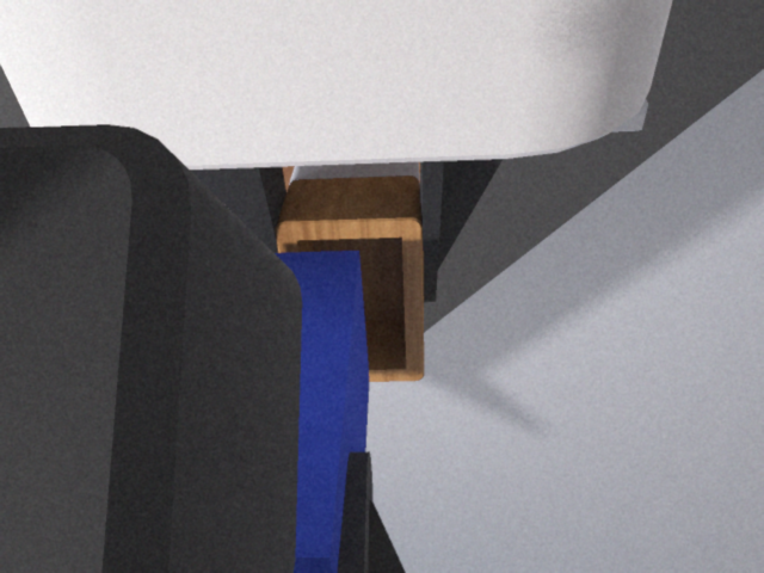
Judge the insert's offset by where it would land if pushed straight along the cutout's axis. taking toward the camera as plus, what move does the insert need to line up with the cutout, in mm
+2.1 mm
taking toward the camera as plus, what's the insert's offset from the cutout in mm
-2.1 mm
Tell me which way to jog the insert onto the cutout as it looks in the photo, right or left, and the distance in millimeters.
Right, 8.3 millimeters
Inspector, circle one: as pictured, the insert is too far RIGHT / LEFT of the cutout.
Left
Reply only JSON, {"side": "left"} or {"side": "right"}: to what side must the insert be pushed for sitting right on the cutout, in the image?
{"side": "right"}
